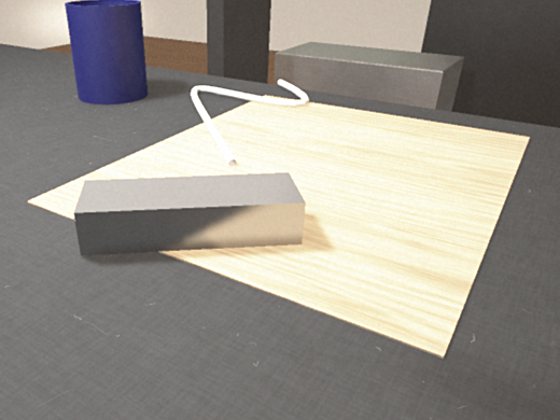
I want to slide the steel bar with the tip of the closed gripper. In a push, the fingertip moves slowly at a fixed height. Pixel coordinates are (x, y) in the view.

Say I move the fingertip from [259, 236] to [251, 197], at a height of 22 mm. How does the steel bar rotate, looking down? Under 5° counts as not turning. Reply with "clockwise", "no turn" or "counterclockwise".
counterclockwise
